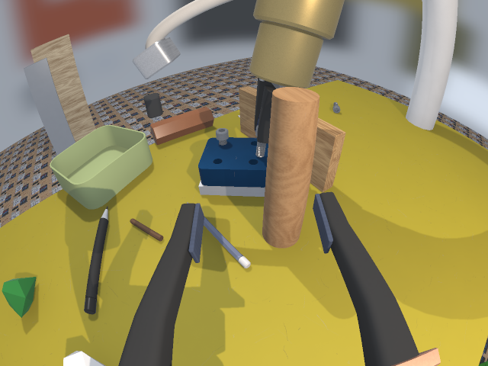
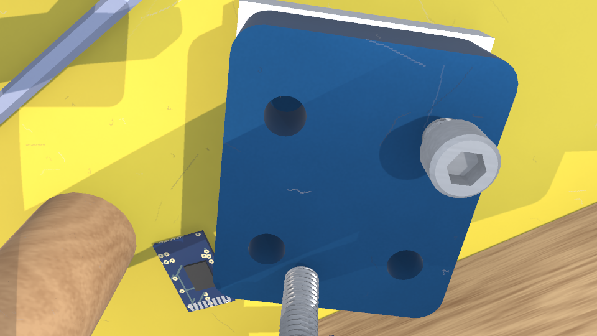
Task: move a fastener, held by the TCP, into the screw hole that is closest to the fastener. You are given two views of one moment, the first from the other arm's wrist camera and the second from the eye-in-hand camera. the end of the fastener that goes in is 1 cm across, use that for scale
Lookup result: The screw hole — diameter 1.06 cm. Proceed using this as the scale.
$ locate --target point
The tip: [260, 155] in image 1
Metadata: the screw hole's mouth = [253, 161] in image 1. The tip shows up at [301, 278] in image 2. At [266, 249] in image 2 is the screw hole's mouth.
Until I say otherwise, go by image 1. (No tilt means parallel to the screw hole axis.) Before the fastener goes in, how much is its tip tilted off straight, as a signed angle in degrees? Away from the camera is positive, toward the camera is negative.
+2°
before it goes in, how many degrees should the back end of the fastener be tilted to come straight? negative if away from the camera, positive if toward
-2°
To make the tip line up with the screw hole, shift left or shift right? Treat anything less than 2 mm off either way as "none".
left
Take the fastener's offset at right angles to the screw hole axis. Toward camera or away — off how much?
11 mm away from the camera.
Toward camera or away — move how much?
11 mm toward the camera.
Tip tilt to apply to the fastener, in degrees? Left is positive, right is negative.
-6°
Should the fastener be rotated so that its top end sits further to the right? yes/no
no
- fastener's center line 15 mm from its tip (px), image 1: [261, 144]
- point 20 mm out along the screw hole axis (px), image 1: [253, 146]
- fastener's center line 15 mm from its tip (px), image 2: [299, 319]
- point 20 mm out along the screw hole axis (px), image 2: [262, 298]
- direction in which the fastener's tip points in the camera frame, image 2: [0.05, -0.52, 0.85]
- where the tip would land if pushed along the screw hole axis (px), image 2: [301, 273]
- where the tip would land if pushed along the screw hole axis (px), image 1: [260, 156]
